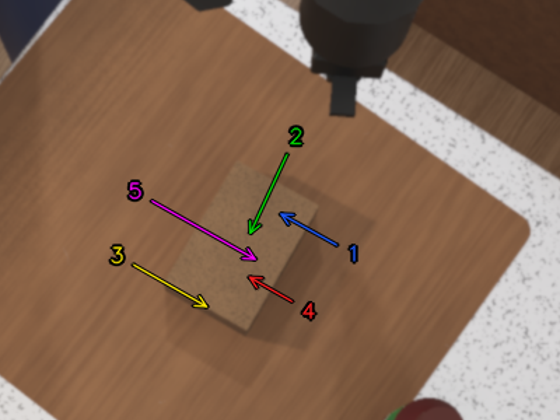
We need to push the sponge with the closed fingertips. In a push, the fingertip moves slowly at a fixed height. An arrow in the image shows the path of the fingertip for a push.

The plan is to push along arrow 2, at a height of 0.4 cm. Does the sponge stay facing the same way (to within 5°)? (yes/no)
yes
